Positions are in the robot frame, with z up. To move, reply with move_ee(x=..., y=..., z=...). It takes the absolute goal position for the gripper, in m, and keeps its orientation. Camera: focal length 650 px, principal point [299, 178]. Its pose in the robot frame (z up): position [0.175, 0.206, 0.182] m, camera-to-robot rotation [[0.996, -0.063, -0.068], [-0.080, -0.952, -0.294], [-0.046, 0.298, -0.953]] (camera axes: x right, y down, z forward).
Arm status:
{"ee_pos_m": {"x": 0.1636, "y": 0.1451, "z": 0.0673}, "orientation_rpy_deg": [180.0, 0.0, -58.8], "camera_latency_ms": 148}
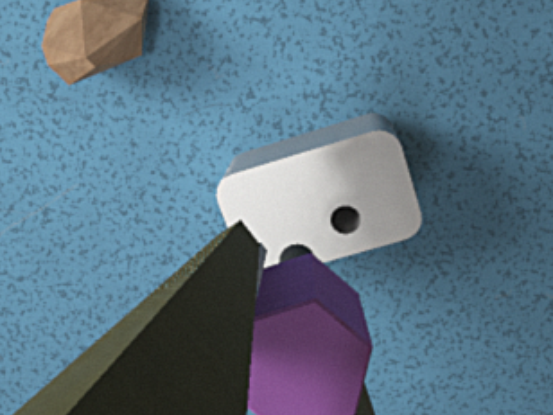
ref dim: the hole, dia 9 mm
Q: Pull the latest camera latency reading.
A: 148 ms
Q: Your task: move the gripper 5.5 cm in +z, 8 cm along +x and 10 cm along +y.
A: move_ee(x=0.2436, y=0.2451, z=0.1223)
